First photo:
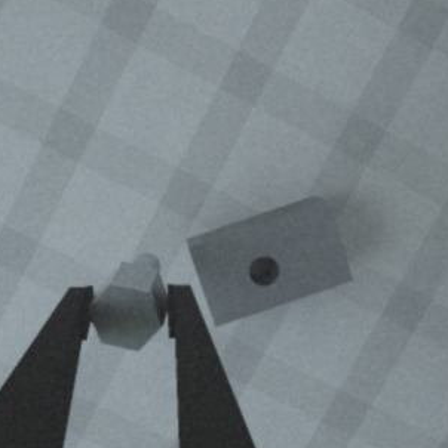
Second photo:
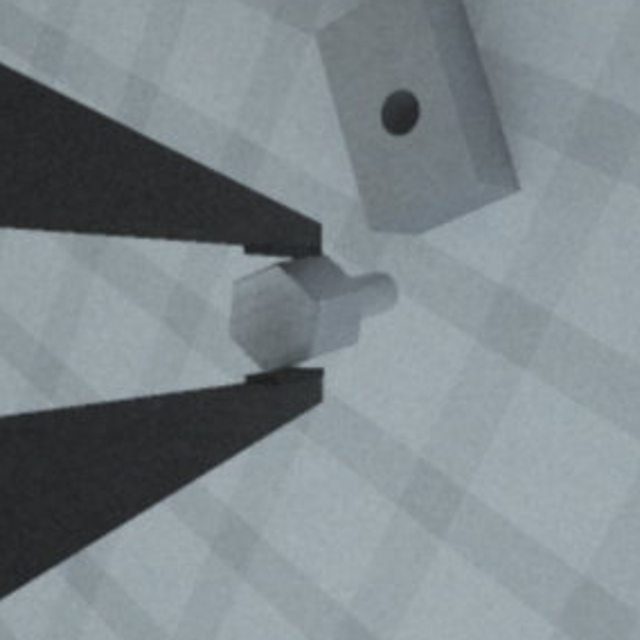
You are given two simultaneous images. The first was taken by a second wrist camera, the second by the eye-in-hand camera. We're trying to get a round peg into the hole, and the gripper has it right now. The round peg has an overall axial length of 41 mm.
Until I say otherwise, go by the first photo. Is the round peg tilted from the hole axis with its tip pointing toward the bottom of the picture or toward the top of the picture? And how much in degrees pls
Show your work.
Tip at [146, 266]
30 mm back along its center line: [131, 301]
If it were straight, that would be at [143, 287]
The difference has a component of 14.6 px toward the bottom of the picture
At about 3.69 px/mm, that's 14.6 / 3.69 = 4.0 mm
Its back end leans asin(4.0 / 30) = 8° that way, so its tip points toward the top of the picture
=> 8 deg up
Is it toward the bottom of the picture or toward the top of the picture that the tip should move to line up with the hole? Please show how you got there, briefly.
Tip at [146, 266], hole at [264, 271]
Gap along the axis ≈ 3.6 mm
Pushed straight in, it lands at [147, 264]
Its miss has a component of 8.0 px toward the top of the picture
Scale that way ≈ 3.1 px/mm
Offset = 8.0 / 3.1 = 2.6 mm
=> Down
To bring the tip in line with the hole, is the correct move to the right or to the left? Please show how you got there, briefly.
Tip at [146, 266], hole at [264, 271]
Gap along the axis ≈ 3.6 mm
Pushed straight in, it lands at [147, 264]
Its miss has a component of 117.2 px to the left
Scale that way ≈ 3.16 px/mm
Offset = 117.2 / 3.16 = 37.1 mm
=> Right
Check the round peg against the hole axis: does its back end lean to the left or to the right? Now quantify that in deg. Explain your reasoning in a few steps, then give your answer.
Tip at [146, 266]
30 mm back along its center line: [131, 301]
If it were straight, that would be at [143, 287]
The difference has a component of 12.5 px to the left
At about 3.79 px/mm, that's 12.5 / 3.79 = 3.3 mm
Its back end leans asin(3.3 / 30) = 6° that way, so its tip points to the right
=> 6 deg left
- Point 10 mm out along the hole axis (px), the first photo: [269, 277]
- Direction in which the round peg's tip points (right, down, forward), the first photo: [0.08, -0.27, 0.96]
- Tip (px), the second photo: [379, 292]
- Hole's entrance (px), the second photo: [400, 112]
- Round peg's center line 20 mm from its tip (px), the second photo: [332, 304]
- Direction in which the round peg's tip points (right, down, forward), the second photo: [0.46, -0.11, 0.88]
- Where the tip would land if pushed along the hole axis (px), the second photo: [388, 292]
